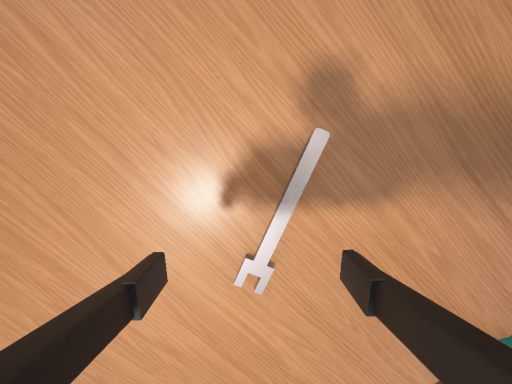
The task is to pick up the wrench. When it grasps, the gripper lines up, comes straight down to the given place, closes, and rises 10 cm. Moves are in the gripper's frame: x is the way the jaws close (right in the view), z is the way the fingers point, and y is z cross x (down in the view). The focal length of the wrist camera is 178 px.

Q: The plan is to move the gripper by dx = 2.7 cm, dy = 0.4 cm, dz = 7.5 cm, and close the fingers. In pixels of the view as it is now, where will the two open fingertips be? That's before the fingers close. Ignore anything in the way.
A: (230, 223) and (330, 222)

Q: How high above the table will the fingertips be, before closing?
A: 1.2 cm

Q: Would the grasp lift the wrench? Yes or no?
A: No

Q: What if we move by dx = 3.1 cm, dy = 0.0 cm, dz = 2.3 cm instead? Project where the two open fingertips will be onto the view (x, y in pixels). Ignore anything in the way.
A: (226, 246) and (368, 244)

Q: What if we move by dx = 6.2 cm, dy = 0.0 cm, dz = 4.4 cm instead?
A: (267, 233) and (388, 231)

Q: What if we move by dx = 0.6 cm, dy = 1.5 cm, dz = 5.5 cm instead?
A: (204, 243) and (316, 242)

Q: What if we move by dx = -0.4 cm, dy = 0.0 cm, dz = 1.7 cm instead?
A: (171, 251) and (322, 250)
